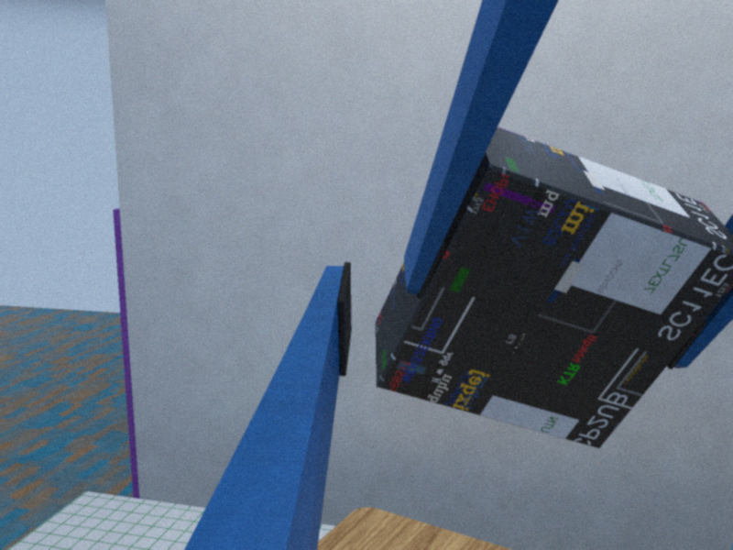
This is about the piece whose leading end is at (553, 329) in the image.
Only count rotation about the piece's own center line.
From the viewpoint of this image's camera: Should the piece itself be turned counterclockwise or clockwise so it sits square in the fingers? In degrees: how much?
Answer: 1.9° counterclockwise
